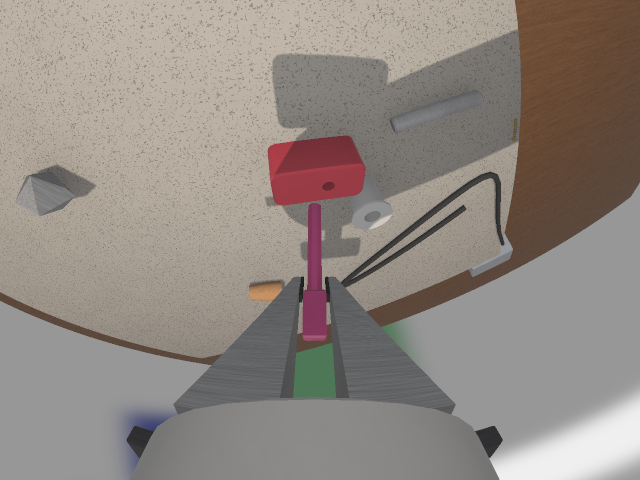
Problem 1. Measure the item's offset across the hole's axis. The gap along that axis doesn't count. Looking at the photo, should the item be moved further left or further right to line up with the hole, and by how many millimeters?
Further right, 11.4 mm

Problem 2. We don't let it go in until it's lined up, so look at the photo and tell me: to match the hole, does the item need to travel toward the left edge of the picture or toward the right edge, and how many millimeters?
Toward the right edge, 11.4 mm

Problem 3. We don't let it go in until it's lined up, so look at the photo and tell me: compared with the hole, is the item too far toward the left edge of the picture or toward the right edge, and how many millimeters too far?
Toward the left edge, 11.4 mm

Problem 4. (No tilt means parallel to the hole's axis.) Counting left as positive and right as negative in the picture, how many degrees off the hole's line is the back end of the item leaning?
11°

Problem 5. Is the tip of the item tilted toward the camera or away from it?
toward

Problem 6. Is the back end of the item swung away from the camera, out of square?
Yes

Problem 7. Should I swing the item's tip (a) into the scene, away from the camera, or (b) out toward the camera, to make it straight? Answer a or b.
a
